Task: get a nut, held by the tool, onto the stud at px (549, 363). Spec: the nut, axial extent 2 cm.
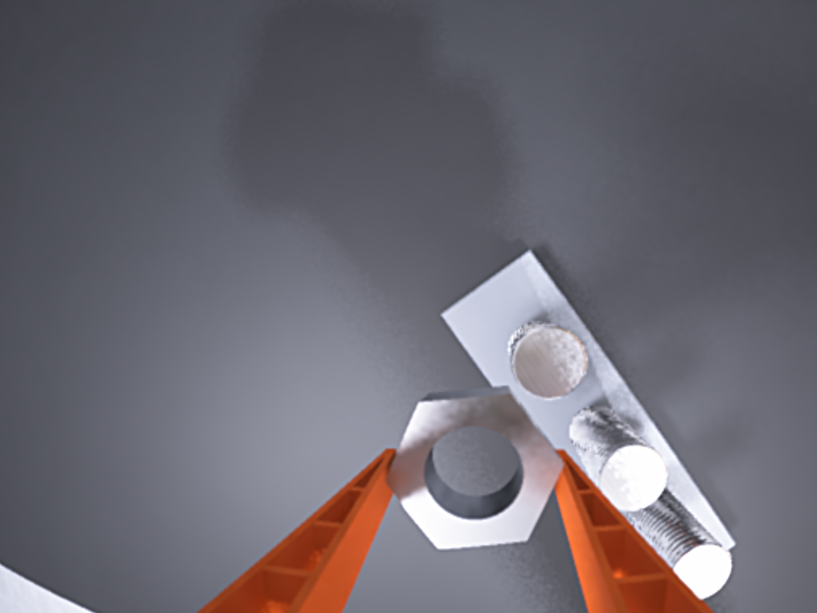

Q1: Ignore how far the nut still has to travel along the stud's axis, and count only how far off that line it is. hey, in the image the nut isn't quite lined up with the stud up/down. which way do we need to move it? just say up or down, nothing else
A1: up

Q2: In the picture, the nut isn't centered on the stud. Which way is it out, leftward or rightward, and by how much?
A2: Leftward, 22 mm
